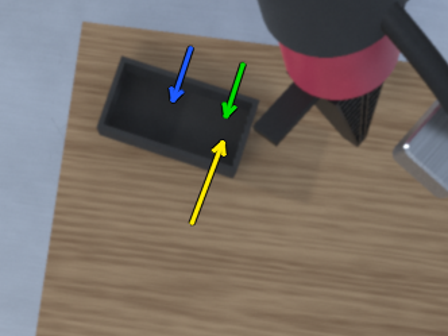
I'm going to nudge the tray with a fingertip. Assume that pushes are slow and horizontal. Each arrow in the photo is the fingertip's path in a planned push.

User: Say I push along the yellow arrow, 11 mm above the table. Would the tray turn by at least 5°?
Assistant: Yes.

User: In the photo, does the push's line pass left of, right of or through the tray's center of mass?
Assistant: Right of it

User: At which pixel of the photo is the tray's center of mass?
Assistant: [178, 119]
